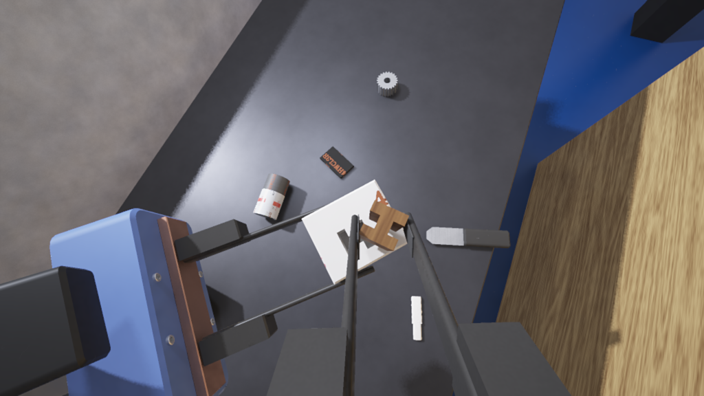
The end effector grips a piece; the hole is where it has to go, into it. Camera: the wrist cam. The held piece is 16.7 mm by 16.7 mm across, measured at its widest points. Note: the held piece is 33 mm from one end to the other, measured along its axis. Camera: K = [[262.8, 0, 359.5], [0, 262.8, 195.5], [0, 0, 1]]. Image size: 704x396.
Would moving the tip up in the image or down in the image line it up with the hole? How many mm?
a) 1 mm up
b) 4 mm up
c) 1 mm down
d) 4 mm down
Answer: d

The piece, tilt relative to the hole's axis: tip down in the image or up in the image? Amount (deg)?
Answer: 0.1 degrees down

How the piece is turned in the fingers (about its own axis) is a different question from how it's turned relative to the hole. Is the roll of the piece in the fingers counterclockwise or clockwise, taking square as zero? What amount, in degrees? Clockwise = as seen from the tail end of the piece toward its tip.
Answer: 27.6 degrees clockwise

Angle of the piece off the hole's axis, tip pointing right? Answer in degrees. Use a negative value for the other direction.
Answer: -0.4

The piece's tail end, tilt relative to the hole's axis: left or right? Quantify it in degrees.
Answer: 0.4 degrees right

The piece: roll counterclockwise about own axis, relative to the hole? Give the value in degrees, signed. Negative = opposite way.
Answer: 36.1

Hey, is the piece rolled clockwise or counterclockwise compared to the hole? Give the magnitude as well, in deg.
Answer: 36.1 degrees counterclockwise
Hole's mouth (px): (355, 238)

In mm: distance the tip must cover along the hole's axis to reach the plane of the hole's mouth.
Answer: Hard to tell from nearly end-on: roughly 0 to 8 mm. A look from the side would settle it.
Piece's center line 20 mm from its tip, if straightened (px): (381, 227)
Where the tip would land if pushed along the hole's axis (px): (379, 231)
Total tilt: 0.5 degrees
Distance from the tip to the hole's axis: 14 mm
